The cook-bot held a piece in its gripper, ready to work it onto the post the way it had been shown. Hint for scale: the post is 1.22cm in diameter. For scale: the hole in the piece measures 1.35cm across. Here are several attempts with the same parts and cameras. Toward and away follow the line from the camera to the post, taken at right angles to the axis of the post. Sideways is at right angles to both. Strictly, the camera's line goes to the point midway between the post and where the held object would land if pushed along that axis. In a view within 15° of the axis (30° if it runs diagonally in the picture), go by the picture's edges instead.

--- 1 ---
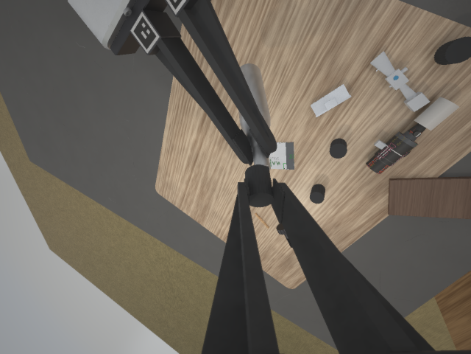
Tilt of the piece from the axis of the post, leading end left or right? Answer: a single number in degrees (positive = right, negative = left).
1
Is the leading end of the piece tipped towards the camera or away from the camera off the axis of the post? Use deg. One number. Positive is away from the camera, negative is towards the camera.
10
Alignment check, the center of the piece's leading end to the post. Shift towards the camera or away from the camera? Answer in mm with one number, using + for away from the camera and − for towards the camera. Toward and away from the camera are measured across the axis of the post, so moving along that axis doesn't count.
-0.1
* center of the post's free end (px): [262, 169]
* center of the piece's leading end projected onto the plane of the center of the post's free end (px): [256, 170]
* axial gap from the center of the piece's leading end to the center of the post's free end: 1.8 mm

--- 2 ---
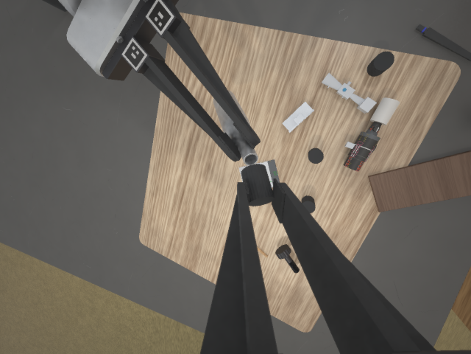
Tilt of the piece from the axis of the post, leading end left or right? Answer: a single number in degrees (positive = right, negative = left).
8
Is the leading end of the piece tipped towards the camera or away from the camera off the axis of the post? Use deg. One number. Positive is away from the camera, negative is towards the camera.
-19
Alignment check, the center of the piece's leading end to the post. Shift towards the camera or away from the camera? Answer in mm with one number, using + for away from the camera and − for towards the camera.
1.5
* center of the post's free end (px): [251, 159]
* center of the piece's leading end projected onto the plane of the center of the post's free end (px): [248, 159]
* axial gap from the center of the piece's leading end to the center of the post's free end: 12.9 mm

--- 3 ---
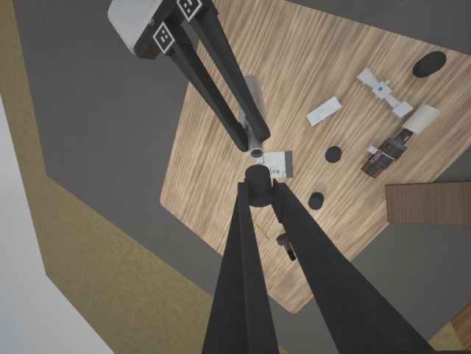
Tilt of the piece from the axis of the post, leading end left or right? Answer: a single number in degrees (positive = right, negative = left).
0
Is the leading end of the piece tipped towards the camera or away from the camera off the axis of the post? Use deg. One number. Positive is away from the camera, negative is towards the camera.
0
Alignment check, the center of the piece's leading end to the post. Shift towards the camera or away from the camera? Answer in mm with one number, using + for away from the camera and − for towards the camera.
1.7
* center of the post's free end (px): [256, 153]
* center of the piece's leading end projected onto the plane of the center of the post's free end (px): [255, 152]
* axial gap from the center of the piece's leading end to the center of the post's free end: 21.7 mm

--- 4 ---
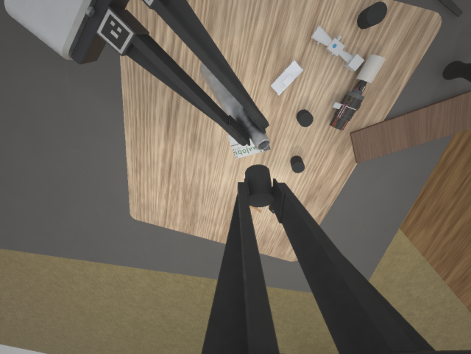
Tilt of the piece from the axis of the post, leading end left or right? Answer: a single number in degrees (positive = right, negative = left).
18
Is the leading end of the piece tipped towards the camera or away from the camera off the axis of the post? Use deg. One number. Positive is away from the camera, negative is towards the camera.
19
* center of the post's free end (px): [263, 145]
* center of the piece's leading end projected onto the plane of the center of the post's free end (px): [246, 154]
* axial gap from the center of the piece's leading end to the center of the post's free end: 18.4 mm

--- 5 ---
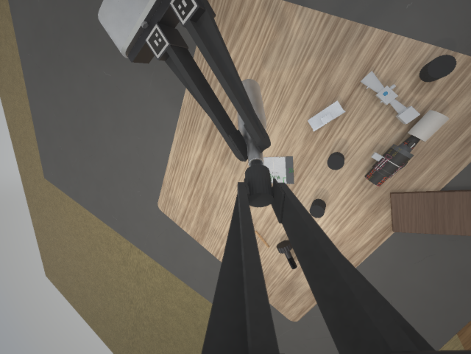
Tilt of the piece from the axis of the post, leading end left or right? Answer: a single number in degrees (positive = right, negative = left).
0
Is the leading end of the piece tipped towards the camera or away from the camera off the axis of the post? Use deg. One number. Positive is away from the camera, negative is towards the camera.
0
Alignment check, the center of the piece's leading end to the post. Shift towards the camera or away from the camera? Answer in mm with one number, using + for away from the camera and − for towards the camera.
0.0
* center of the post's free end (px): [256, 163]
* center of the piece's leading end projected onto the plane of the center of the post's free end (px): [256, 163]
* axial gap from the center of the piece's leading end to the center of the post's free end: 8.8 mm

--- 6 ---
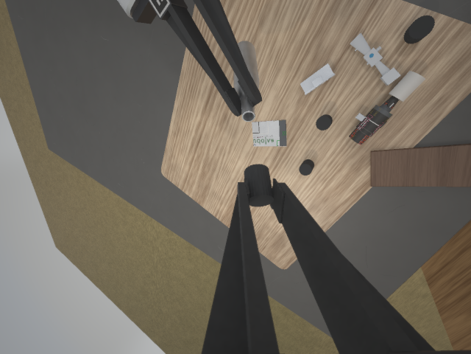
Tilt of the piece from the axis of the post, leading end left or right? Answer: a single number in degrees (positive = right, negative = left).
-2
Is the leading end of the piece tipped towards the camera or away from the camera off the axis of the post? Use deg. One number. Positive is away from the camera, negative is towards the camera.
0
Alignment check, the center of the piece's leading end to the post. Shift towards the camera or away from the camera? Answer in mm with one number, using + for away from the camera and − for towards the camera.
-0.5
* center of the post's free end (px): [248, 116]
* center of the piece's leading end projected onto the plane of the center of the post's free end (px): [251, 116]
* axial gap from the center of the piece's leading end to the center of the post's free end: 59.4 mm

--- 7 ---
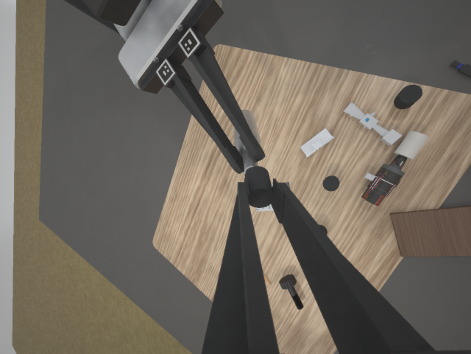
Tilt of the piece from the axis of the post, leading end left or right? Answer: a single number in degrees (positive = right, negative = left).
0
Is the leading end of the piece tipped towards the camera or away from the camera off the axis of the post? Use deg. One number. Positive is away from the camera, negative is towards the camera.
-2
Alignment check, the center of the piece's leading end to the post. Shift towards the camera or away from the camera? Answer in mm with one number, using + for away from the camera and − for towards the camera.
2.5
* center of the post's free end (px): [251, 172]
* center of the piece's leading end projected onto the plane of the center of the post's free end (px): [255, 169]
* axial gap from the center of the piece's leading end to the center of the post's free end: 8.4 mm

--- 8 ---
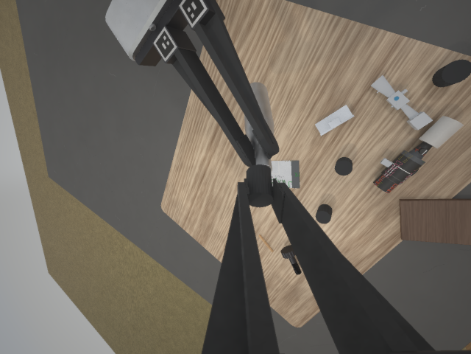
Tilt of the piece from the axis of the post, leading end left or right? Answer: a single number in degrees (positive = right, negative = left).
2
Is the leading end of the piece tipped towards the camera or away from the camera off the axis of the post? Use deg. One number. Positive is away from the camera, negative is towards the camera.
0
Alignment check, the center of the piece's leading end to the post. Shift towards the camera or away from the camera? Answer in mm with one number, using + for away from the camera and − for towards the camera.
1.0
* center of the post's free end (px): [264, 170]
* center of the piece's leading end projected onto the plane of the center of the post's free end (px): [258, 170]
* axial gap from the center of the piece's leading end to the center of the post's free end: 2.4 mm
